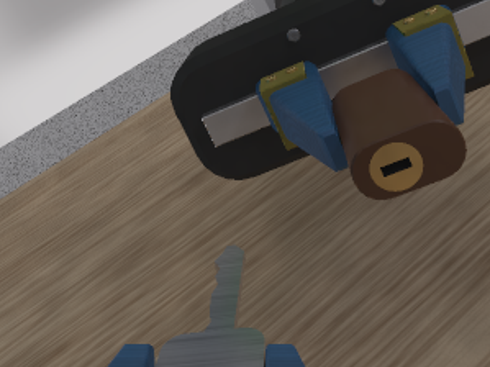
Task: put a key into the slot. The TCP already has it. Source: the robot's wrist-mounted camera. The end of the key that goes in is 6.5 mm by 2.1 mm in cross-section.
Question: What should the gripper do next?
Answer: Tilt the key's back end 2° farther from the camera, pivoting on its tip. Turn it 15° counterclockwise, as seen from its back end. Move the key 40.2 mm right and 11.6 mm closer to the camera. Then slide it straight in.
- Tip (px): (231,249)
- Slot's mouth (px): (396,167)
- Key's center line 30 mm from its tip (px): (215,342)
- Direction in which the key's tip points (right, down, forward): [0.05, -0.23, 0.97]
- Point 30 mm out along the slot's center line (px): (431,237)
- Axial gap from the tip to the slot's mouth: 8.7 mm
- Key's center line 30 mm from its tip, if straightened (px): (217,347)
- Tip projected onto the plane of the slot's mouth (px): (234,229)
